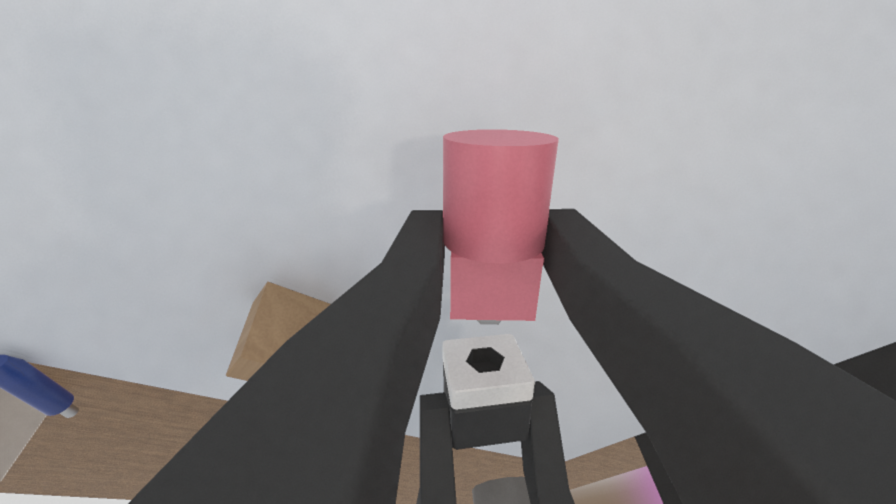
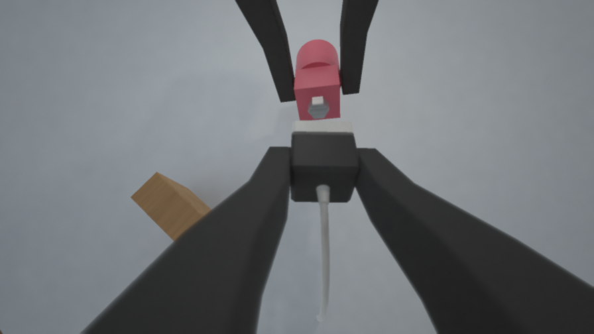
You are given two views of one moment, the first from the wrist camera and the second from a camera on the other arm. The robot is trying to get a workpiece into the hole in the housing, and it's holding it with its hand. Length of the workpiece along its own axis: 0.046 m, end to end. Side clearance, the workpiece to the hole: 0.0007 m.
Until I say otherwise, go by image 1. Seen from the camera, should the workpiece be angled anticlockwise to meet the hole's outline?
Yes
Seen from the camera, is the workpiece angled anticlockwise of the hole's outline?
No
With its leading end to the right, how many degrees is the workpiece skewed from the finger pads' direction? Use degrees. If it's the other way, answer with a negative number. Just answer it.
-1
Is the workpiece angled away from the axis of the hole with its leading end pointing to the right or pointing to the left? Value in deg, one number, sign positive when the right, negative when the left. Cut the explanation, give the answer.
-1
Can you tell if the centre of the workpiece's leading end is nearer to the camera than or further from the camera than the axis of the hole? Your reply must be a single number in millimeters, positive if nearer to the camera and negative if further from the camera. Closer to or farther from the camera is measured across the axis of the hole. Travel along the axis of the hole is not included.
1.9
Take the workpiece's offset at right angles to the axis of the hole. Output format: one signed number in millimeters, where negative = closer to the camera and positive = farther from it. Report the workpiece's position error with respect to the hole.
-1.9
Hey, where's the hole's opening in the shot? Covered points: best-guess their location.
(485, 359)
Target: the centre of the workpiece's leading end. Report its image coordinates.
(488, 315)
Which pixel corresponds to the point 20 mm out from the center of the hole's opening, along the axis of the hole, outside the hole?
(487, 300)
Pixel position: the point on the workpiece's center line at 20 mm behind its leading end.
(492, 247)
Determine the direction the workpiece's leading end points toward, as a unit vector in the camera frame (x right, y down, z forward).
[0.00, 0.90, 0.44]
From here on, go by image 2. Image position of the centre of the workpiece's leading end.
(318, 111)
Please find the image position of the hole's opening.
(320, 140)
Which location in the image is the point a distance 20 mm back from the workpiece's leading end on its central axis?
(317, 86)
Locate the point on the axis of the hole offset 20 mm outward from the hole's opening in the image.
(318, 110)
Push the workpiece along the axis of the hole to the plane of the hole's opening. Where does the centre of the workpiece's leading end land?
(320, 137)
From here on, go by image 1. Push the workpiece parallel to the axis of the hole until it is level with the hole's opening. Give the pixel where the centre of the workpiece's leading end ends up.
(486, 364)
